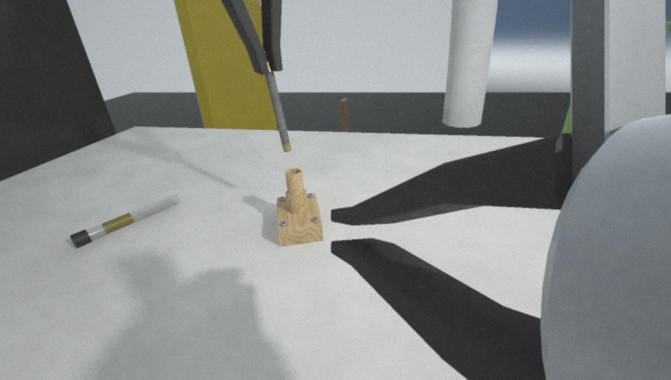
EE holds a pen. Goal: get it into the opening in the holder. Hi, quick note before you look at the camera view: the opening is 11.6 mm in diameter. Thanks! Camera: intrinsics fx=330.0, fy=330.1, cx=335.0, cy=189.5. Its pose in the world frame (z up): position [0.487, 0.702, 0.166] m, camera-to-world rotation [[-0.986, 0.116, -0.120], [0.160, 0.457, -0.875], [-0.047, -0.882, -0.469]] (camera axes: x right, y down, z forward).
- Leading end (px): [287, 151]
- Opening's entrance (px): [293, 171]
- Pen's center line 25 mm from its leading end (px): [281, 124]
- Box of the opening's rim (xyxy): [287, 168, 299, 174]
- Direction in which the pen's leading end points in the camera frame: [0.16, 0.90, 0.41]
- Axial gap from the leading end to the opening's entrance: 15 mm
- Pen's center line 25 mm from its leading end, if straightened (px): [284, 124]
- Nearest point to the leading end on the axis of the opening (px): [291, 155]
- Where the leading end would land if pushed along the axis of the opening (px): [289, 166]
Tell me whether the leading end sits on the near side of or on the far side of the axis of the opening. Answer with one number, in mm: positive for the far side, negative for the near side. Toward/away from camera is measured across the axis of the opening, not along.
11
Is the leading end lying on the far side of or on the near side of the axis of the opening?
Far side
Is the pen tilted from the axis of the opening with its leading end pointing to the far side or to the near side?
Near side
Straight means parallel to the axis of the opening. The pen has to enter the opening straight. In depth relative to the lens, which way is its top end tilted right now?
Away from the lens
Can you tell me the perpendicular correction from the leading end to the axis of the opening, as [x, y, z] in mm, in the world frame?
[-3.0, 10.9, 0.0]
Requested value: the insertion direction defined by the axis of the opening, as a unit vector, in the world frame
[0.00, 0.00, -1.00]
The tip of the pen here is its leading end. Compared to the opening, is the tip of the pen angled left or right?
Right.
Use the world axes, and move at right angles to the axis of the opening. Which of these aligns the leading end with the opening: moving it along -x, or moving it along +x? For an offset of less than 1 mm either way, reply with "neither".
-x
